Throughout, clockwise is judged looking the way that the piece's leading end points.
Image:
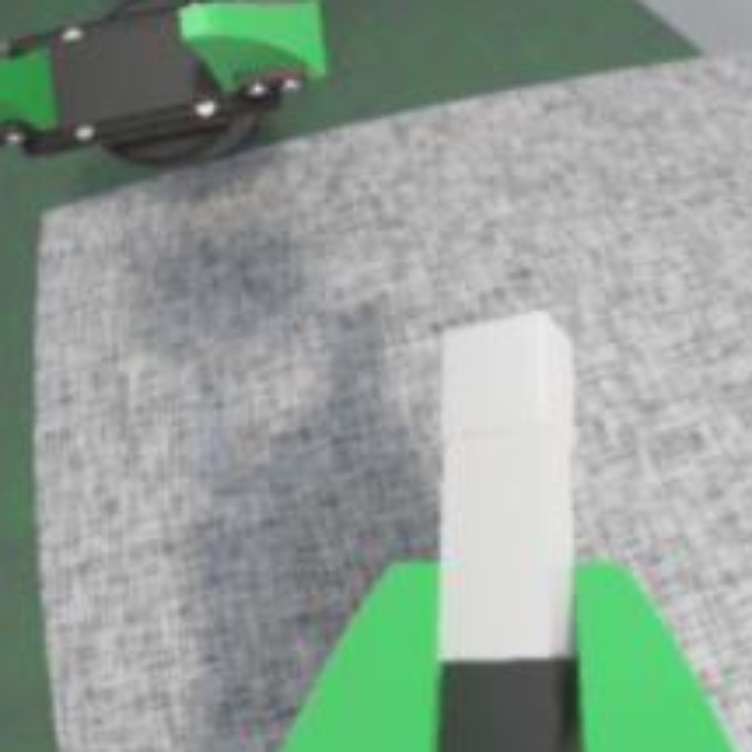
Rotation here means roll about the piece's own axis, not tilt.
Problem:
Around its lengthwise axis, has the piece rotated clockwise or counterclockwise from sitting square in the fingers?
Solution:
Counterclockwise
